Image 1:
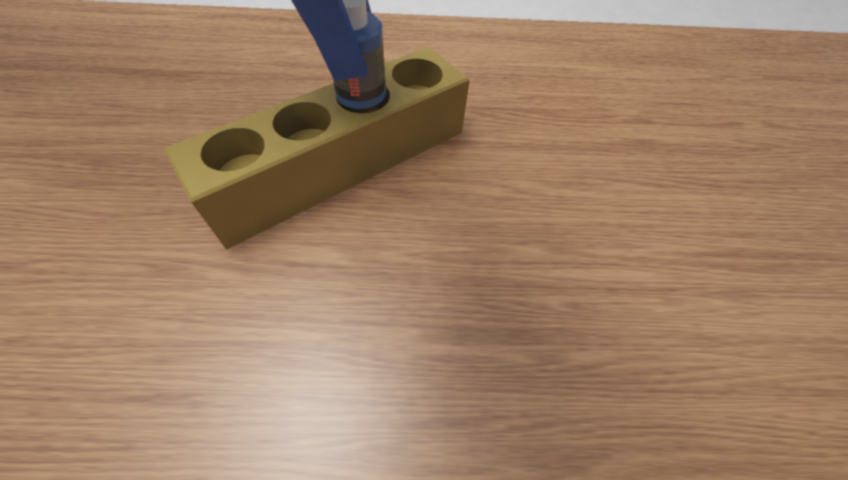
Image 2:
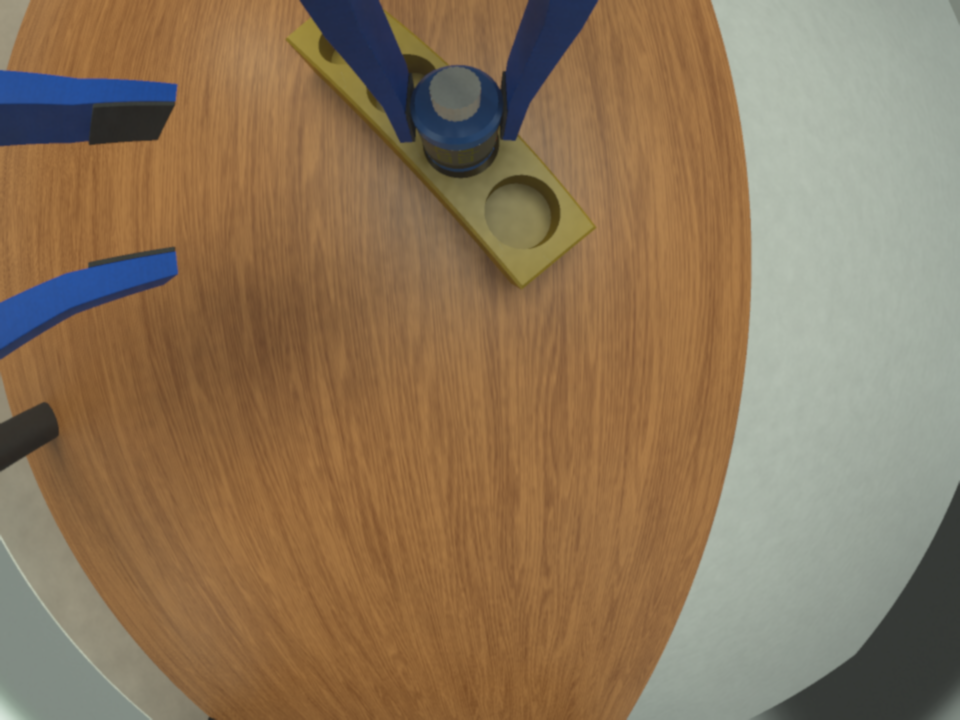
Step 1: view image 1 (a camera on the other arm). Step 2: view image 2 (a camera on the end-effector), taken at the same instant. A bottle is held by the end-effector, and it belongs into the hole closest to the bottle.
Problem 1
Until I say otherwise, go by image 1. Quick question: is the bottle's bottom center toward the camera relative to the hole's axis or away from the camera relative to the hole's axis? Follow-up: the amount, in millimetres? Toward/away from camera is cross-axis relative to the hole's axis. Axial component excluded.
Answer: Toward, 0.3 mm
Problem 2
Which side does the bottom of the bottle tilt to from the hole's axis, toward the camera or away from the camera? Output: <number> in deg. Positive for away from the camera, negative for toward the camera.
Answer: 0
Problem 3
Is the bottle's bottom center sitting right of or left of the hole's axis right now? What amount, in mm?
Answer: Left, 1.3 mm
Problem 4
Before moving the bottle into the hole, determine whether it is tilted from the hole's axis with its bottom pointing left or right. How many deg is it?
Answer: 0 degrees
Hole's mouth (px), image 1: x=363, y=95
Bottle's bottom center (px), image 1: x=361, y=94
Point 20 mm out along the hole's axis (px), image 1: x=360, y=68
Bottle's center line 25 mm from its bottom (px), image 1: x=357, y=60
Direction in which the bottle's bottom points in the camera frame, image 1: [-0.04, 0.54, 0.84]
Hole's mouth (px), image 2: x=461, y=142
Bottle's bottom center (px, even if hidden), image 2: x=459, y=139
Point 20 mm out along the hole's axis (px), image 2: x=460, y=129
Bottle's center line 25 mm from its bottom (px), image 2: x=458, y=122
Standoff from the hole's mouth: 1.1 mm
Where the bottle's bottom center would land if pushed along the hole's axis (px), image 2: x=459, y=140
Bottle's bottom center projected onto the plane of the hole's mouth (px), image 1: x=361, y=96
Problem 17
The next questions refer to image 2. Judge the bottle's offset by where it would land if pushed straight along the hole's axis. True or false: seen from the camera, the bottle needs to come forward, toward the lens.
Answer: True
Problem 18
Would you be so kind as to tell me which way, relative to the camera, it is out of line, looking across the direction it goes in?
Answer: Away from the camera
